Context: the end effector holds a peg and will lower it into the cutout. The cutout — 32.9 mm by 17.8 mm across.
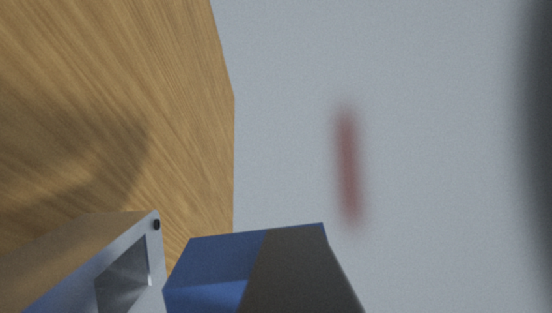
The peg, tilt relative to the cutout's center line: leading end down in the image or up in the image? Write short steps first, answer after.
Leading end at [182, 284]
10 mm back along its center line: [213, 280]
If it were straight, that would be at [214, 282]
The difference has a component of 2.0 px up in the image
At about 3.36 px/mm, that's 2.0 / 3.36 = 0.6 mm
Its tail end leans asin(0.6 / 10) = 3° that way, so its leading end points down in the image
Answer: Down
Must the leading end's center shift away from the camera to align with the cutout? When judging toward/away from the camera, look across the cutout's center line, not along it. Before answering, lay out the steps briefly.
Leading end at [182, 284], cutout at [127, 282]
Gap along the axis ≈ 14.7 mm
Pushed straight in, it lands at [136, 286]
Its miss has a component of 9.6 px away from the camera
Scale that way ≈ 1.39 px/mm
Offset = 9.6 / 1.39 = 6.9 mm
Answer: No
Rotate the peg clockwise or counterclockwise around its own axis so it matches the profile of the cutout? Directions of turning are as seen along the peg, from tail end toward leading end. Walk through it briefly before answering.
Across its leading end, its midline runs from [177, 260] to [187, 307]
Matched to the cutout, that would run from [178, 259] to [186, 309]
So it's rolled about 5° counterclockwise
Answer: Clockwise
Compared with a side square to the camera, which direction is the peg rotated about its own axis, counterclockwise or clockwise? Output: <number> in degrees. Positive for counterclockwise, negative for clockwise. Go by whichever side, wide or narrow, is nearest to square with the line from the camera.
+30
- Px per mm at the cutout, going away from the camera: 1.5
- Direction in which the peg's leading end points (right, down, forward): [-0.99, 0.13, 0.04]
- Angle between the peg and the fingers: 91°
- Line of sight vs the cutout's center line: 66°
